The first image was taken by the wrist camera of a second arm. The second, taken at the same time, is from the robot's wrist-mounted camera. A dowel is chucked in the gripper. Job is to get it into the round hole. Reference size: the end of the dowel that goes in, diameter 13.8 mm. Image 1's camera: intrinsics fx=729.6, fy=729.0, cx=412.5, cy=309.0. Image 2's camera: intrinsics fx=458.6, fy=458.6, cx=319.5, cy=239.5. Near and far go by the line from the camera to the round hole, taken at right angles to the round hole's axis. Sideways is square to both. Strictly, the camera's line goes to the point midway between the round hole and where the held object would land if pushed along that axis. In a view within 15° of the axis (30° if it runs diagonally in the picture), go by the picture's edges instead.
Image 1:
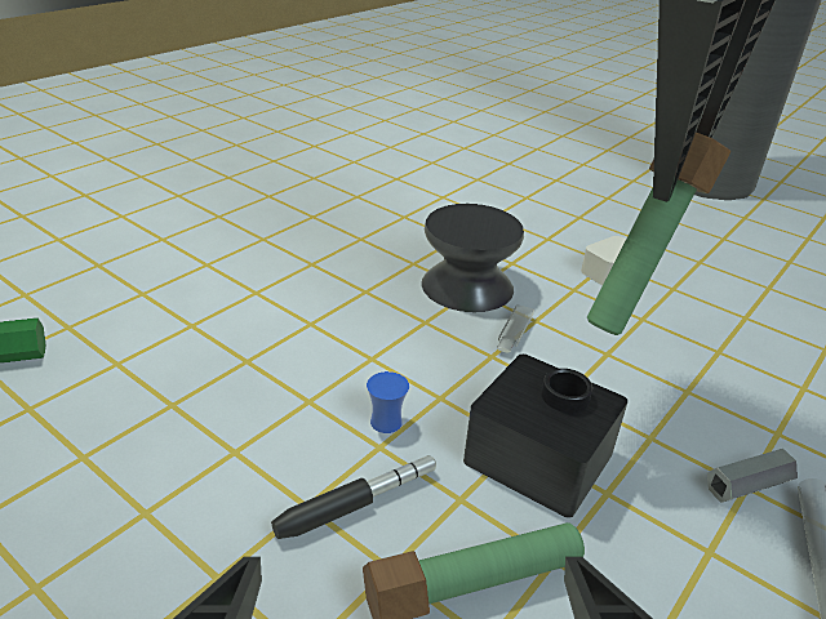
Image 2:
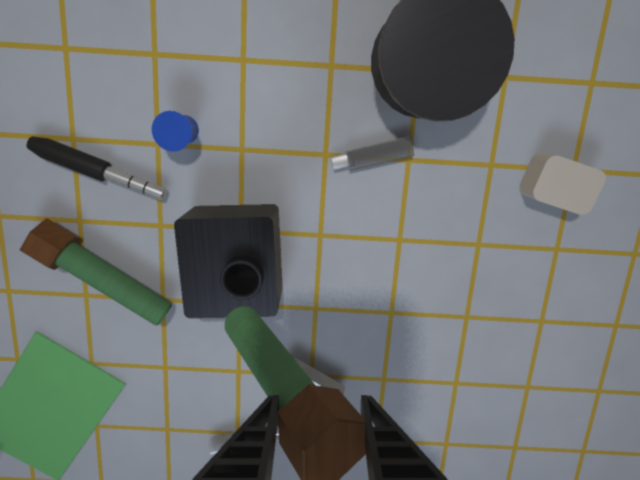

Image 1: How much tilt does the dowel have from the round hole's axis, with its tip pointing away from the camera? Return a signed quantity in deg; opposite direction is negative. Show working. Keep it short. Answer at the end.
If it were straight, the dowel would be seen about 56° from end-on
It's seen about 83° from end-on
Its tail end leans 83 - 56 = 27° away from the camera, so its tip points towards the camera
Final answer: -27
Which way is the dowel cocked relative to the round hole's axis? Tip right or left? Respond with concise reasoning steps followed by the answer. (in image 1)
Tip at [602, 328]
50 mm back along its center line: [667, 202]
If it were straight, that would be at [633, 204]
The difference has a component of 34.8 px right
At about 3.07 px/mm, that's 34.8 / 3.07 = 11.3 mm
Its tail end leans asin(11.3 / 50) = 13° that way, so its tip points left
Final answer: Left
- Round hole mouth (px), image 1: [568, 382]
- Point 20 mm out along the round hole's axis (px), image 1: [578, 341]
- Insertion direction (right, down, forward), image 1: [-0.06, 0.82, 0.57]
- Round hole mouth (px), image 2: [241, 280]
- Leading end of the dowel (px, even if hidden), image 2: [240, 320]
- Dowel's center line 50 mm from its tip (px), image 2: [296, 398]
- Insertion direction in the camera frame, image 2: [0.00, -0.27, 0.96]
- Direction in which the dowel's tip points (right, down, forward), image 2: [-0.48, -0.33, 0.81]
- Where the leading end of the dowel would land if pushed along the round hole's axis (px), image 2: [250, 294]
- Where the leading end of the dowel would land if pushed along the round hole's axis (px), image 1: [588, 384]
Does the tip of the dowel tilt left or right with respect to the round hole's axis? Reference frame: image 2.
Left
